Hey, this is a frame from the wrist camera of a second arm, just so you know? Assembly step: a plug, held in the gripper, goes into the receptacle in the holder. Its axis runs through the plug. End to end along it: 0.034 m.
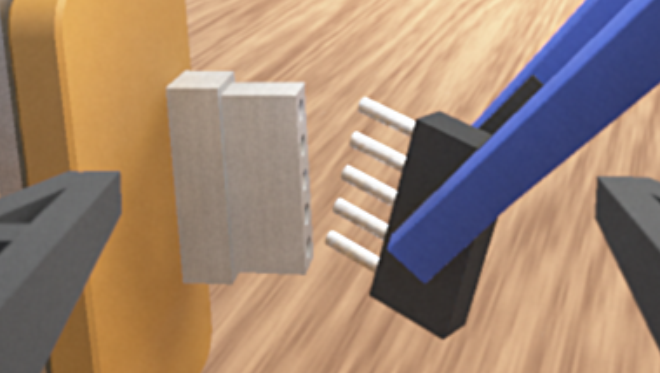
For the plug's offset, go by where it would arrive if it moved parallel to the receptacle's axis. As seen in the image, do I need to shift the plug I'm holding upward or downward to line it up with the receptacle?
downward
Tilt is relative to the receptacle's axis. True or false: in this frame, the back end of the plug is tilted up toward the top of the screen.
False
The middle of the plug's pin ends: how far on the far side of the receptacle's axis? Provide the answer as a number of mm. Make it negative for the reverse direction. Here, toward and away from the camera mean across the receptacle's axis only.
-2.9
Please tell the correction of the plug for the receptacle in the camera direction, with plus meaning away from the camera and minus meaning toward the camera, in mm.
+2.9 mm
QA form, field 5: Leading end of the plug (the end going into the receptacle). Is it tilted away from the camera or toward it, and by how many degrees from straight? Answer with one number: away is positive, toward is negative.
21°
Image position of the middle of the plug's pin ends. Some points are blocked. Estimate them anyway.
(345, 173)
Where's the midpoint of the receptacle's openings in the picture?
(305, 179)
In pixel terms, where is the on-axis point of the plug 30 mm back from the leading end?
(462, 235)
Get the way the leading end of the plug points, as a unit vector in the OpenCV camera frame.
[-0.78, -0.36, 0.51]
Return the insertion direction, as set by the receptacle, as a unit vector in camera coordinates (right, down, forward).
[-0.99, 0.00, 0.17]
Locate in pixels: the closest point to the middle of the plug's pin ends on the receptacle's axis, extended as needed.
(347, 180)
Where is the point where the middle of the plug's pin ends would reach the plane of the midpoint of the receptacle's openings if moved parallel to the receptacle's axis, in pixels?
(302, 172)
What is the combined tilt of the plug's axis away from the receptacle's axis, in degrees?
31°
